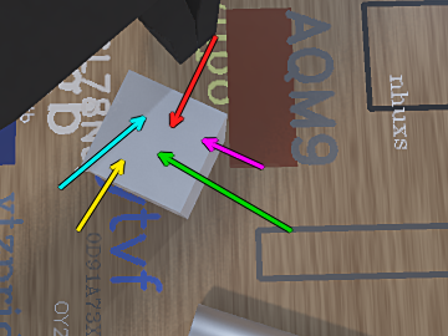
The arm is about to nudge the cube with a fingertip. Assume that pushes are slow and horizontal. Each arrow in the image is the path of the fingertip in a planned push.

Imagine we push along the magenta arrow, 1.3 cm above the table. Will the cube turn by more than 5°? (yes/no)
yes

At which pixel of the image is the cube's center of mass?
(161, 152)

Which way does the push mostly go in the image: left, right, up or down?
left

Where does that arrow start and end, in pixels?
From (262, 167) to (204, 140)
